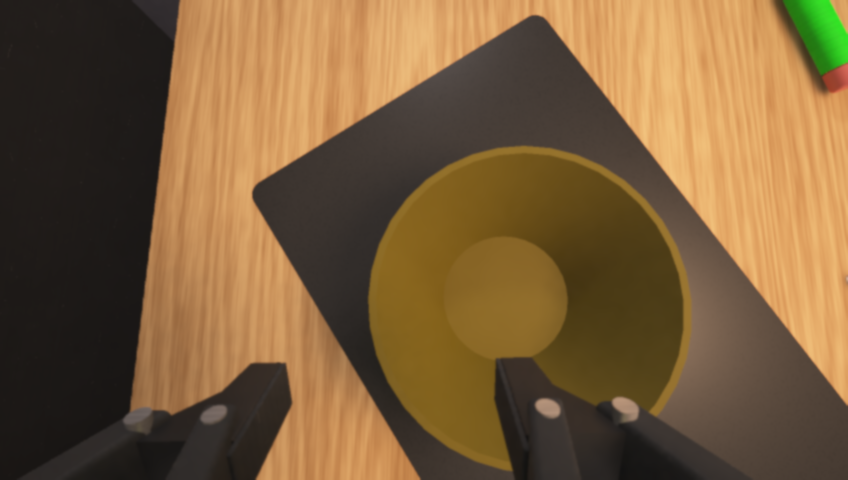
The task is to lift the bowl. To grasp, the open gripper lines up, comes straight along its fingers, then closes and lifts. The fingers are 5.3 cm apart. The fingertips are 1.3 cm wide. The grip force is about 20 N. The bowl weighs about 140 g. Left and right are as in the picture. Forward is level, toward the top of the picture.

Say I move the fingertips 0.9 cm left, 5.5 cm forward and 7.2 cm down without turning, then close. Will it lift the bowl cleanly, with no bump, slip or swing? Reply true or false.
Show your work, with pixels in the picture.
Open fingertips: (333, 224) and (445, 222)
Their height above the table: 5.2 cm
Way in: clear.
The fingers overlap it by 0.6 cm from their tips.
Width at the pads: 1.1 cm
Once gripped, the pads press on it about 30° from head-on.
Weight: about 140 g
Center of mass: (513, 298)
That's more twist than the pads can resist.
Answer: false
